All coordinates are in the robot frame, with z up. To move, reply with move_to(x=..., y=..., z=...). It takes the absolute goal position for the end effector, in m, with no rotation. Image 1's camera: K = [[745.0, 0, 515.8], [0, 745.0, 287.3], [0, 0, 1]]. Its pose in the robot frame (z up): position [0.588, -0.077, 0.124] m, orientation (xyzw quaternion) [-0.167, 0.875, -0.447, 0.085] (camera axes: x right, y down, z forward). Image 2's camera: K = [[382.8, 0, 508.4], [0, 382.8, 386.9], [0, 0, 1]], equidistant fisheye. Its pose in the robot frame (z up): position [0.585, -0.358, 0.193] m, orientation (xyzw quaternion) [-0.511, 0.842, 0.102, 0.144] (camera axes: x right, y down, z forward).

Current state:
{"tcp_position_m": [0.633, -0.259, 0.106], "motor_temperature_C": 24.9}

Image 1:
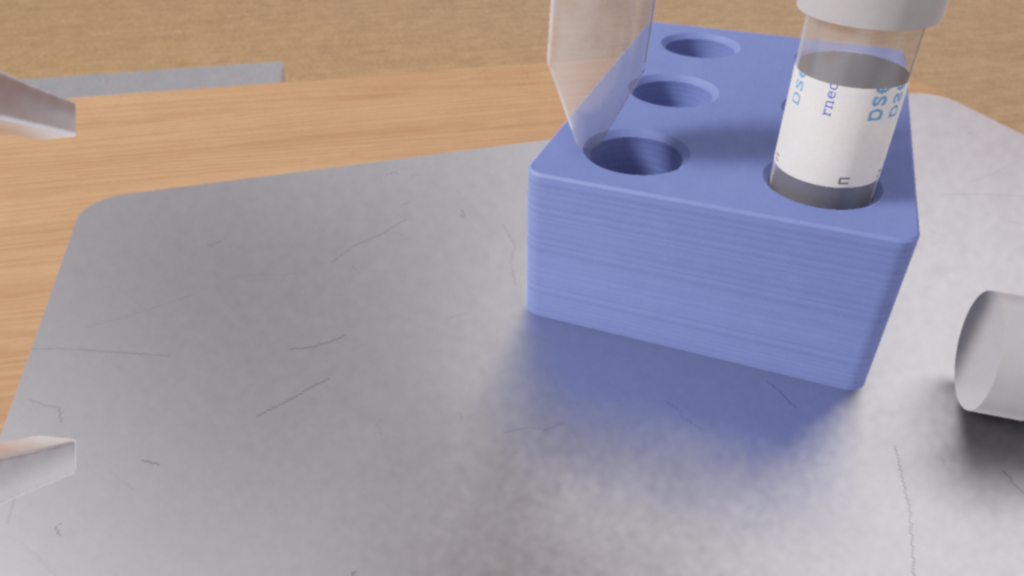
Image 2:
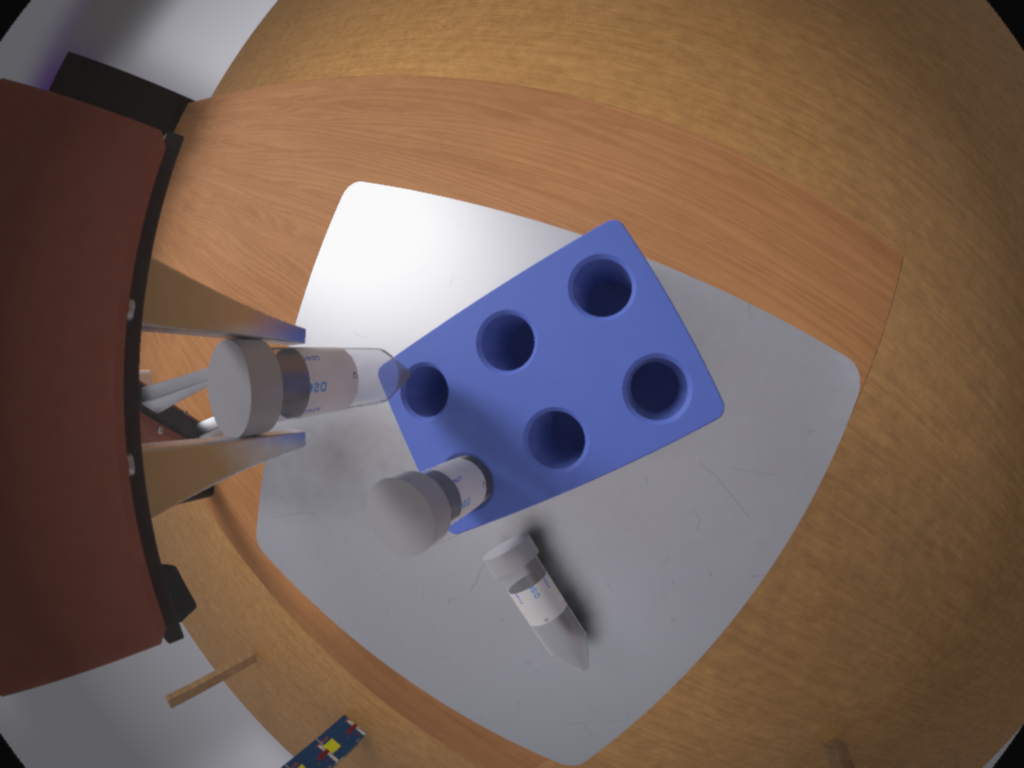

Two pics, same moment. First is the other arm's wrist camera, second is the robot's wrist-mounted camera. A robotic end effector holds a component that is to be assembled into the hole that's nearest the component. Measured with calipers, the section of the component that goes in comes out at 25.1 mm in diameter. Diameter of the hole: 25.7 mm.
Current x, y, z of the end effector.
[0.633, -0.259, 0.106]

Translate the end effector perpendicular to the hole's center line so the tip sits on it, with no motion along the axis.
move_to(x=0.620, y=-0.264, z=0.106)

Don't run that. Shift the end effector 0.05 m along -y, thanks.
move_to(x=0.633, y=-0.309, z=0.106)
